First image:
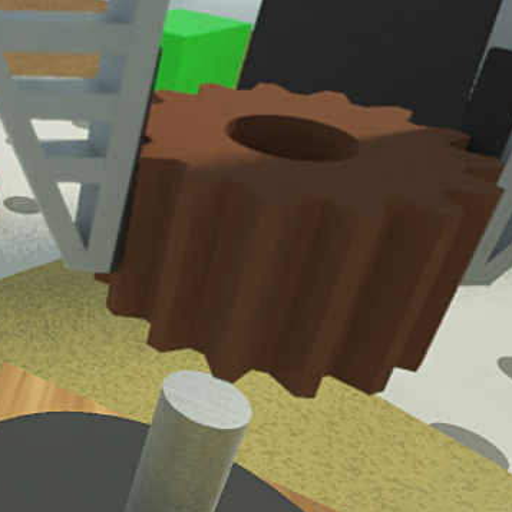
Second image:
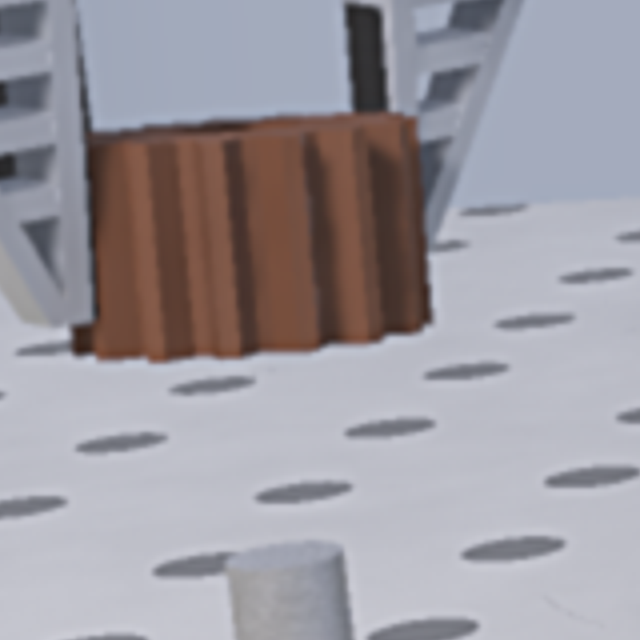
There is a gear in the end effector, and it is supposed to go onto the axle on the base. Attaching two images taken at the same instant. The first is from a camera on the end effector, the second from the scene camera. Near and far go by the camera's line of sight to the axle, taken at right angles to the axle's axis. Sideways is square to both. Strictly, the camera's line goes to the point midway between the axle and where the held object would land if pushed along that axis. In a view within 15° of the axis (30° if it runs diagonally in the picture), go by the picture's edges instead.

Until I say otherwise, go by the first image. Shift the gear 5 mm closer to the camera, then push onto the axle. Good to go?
Not yet. That move goes the wrong way. Tilt the gear's upper end 2° right and 3° farther from the camera, pivoting on its leading end. Shift the gear 5 mm farther from the camera. Then slide it straight on.
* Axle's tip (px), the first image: [206, 398]
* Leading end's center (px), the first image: [244, 292]
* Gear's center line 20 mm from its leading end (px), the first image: [285, 151]
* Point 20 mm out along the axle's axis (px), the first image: [244, 287]
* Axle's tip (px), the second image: [284, 555]
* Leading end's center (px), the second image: [254, 338]
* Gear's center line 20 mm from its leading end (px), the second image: [237, 146]
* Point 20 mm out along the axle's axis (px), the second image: [261, 366]
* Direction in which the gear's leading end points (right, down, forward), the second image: [0.05, 0.99, 0.13]
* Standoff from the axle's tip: 22 mm
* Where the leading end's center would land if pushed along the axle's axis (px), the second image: [279, 544]
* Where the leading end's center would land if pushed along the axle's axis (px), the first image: [200, 419]
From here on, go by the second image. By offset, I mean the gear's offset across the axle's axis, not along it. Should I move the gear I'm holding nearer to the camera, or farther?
I should move it nearer.
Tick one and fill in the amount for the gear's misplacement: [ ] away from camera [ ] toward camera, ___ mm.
Away from camera, 5 mm
